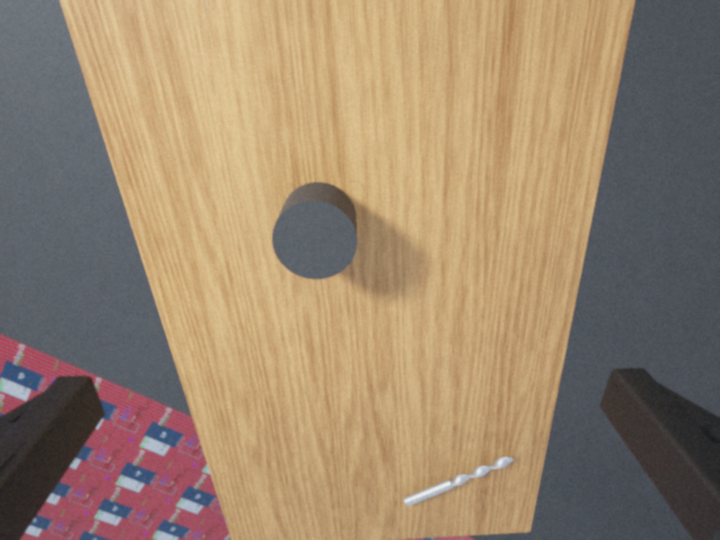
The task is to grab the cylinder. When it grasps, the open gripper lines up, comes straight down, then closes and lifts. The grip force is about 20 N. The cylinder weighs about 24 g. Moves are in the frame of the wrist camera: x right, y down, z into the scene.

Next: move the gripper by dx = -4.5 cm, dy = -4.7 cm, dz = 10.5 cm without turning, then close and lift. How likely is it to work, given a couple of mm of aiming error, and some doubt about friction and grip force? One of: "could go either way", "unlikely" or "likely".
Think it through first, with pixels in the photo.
Open fingertips: [140, 224] and [374, 222]
Their height above the table: 0.4 cm
Way in: clear.
The fingers overlap it by 2.3 cm from their tips.
Width at the pads: 3.4 cm
Once gripped, the pads press on it head-on.
Weight: about 24 g
Center of mass: [317, 229], 0.0 cm horizontally from the middle of where it's gripped
The pads can hold that.
Answer: likely

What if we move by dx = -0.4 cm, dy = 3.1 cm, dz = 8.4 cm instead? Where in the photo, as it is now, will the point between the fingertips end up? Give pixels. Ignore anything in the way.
[348, 407]

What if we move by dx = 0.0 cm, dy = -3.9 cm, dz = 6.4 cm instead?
[356, 233]

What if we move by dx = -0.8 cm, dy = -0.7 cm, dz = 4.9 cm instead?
[330, 327]

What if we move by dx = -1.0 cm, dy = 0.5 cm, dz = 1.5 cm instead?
[312, 392]
